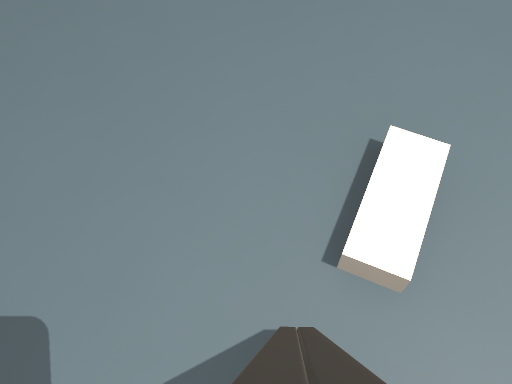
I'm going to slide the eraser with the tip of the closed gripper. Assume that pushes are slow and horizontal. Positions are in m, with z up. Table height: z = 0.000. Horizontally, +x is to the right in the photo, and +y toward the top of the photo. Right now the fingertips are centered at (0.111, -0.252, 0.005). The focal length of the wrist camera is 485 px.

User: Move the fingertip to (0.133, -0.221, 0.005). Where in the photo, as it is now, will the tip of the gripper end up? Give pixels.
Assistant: (361, 249)

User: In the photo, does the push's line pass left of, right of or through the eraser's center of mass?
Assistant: Through it

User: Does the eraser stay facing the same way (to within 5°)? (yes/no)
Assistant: yes

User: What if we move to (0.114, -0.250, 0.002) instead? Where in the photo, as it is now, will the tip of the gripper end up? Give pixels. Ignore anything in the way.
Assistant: (305, 345)
